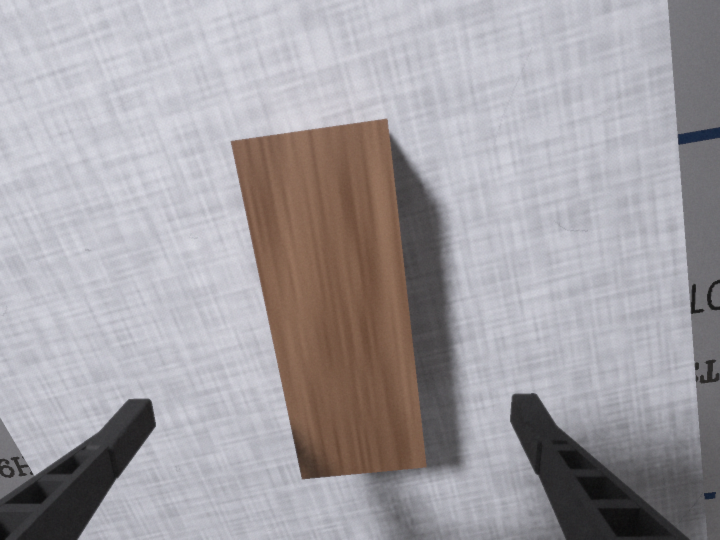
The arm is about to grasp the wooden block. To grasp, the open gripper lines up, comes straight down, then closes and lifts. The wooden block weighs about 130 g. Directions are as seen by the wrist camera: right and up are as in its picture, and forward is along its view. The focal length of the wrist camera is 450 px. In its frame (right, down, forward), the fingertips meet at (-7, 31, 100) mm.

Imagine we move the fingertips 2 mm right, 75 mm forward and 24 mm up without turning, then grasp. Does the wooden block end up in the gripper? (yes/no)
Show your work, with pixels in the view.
Open fingertips: (247, 289) and (449, 285)
Their height above the table: 6 mm
Way in: clear.
The fingers overlap it by 37 mm from their tips.
Width at the pads: 43 mm
Once gripped, the pads press on it about 5° from head-on.
Weight: about 130 g
Center of mass: (343, 297), 2 mm horizontally from the middle of where it's gripped
The pads can hold that.
Answer: yes
